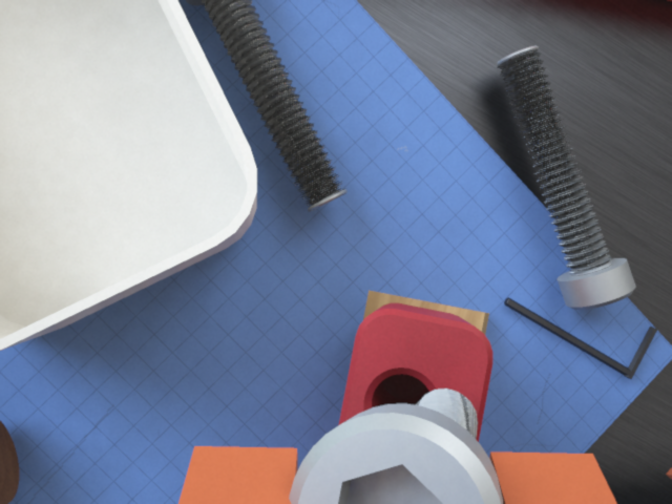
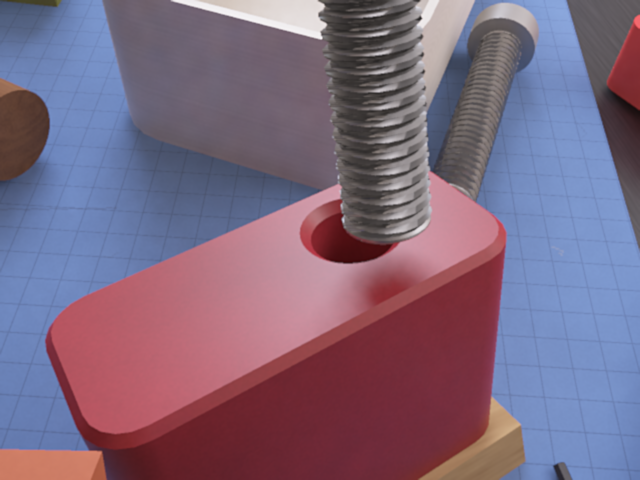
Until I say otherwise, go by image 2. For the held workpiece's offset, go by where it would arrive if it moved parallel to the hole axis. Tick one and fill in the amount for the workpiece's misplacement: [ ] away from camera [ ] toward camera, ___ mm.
Toward camera, 9 mm

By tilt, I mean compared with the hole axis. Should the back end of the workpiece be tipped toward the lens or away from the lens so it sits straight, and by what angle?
Toward the lens, 8°

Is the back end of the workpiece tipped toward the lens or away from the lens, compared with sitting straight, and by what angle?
Away from the lens, 8°

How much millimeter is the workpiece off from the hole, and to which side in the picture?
7 mm to the right

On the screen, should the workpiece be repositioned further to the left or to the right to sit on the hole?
It should be repositioned further to the left.
